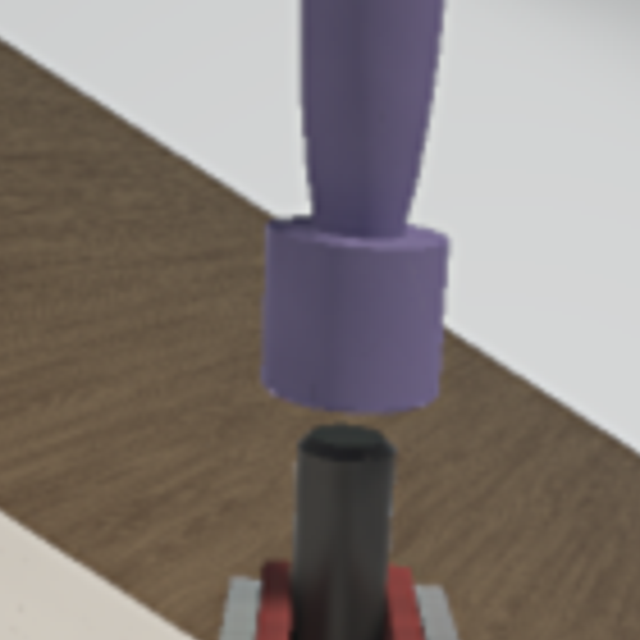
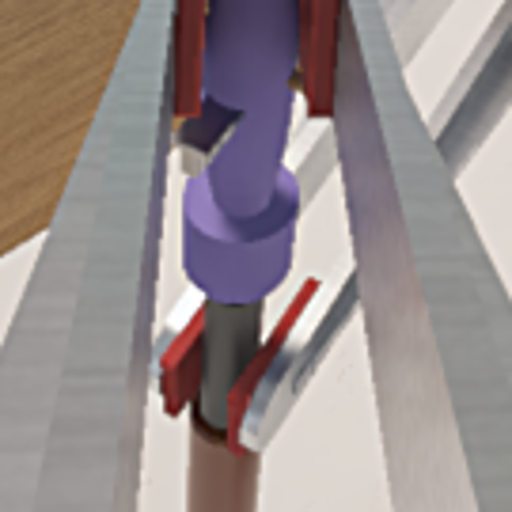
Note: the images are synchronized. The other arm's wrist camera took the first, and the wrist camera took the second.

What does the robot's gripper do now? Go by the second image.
It's lined up and straight, so slide it straight on.
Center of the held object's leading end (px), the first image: (350, 389)
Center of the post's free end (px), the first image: (347, 434)
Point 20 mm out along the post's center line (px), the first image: (364, 140)
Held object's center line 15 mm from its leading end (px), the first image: (362, 167)
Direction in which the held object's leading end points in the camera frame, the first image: [-0.10, 0.92, 0.39]
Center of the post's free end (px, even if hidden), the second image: (236, 274)
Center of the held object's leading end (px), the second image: (237, 257)
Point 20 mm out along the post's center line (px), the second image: (243, 157)
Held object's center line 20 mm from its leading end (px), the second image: (245, 136)
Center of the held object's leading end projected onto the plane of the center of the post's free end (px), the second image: (236, 274)
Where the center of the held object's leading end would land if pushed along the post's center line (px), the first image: (347, 434)
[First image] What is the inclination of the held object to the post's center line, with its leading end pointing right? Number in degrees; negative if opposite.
0
